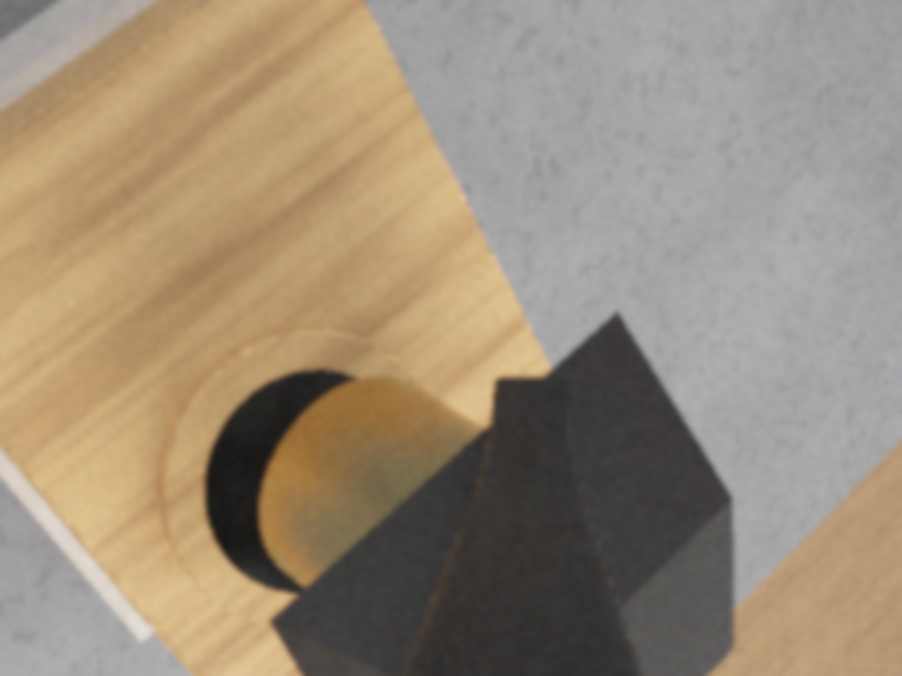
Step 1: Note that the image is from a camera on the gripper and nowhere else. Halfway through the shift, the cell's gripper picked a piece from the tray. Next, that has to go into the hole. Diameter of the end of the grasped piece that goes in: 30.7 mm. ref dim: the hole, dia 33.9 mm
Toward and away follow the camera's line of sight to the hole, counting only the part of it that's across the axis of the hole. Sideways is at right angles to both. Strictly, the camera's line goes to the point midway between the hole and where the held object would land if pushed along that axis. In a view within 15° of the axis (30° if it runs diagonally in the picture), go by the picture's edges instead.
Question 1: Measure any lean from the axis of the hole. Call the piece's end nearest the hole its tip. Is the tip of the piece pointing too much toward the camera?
Yes

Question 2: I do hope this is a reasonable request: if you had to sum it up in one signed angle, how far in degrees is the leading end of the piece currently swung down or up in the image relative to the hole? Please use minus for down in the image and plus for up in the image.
+7°

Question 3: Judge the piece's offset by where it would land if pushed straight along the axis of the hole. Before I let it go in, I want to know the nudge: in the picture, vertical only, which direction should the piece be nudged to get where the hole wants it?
Down

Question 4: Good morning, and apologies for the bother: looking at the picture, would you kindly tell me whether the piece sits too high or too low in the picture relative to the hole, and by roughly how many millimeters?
Too high, by 3.3 mm

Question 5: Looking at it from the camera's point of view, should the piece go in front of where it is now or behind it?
behind
